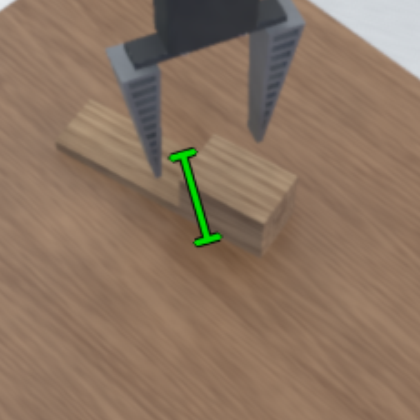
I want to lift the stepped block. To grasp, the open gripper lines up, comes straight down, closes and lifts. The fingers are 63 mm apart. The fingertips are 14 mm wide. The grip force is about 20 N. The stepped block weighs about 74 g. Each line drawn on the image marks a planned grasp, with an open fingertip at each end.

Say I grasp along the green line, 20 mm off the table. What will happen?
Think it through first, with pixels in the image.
Open fingertips: [182, 154] and [207, 239]
Way in: clear.
The fingers overlap it by 19 mm from their tips.
They meet a corner or a slope.
That's too steep for friction to hold.
Answer: It slips out as the fingers close.
